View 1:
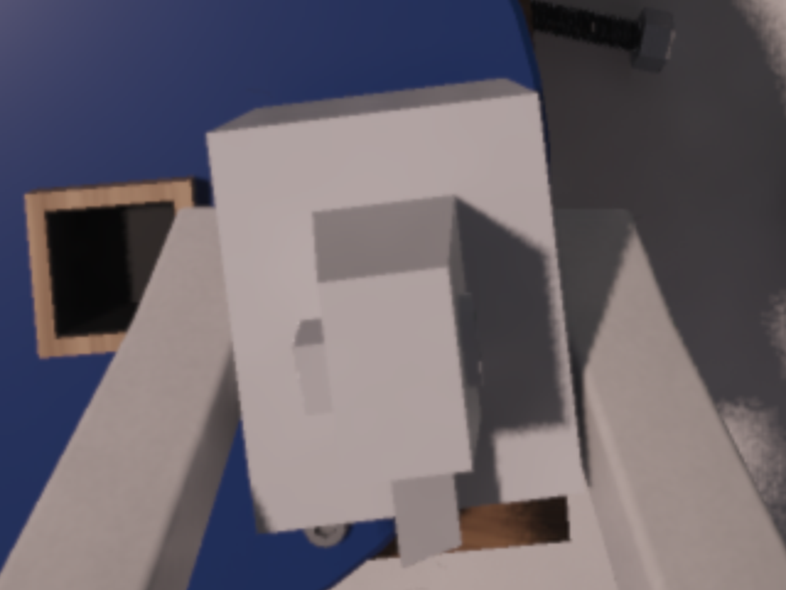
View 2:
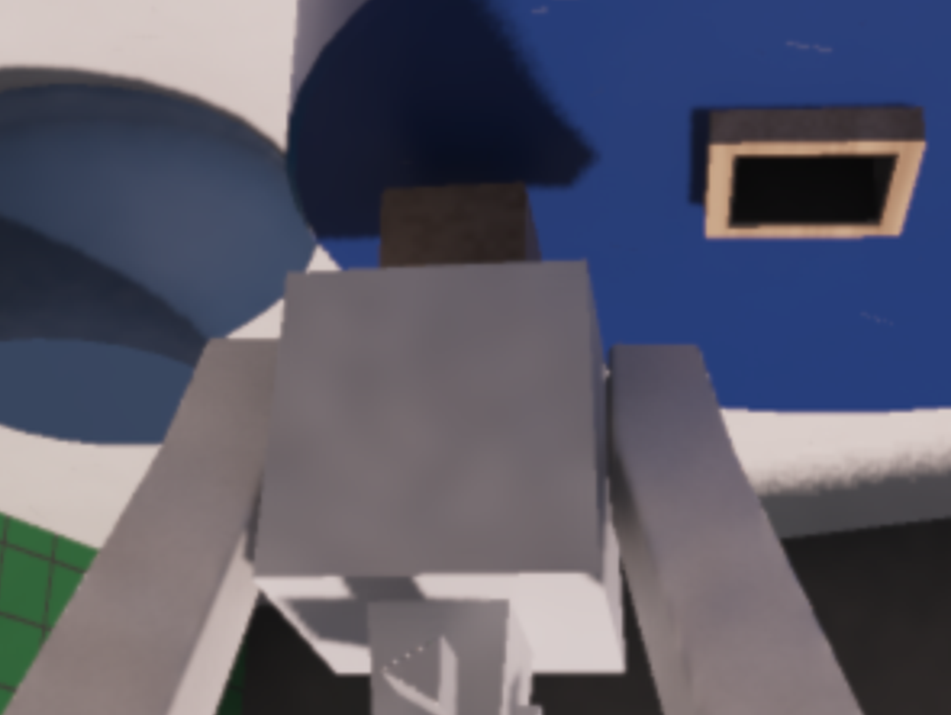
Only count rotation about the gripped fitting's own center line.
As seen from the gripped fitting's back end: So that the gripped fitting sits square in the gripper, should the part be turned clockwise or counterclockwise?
clockwise
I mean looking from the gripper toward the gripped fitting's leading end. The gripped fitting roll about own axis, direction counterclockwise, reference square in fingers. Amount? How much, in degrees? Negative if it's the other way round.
+7.3
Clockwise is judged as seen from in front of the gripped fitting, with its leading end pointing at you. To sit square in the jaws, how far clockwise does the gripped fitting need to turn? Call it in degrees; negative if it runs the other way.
-7.3
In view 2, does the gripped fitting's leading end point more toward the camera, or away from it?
away
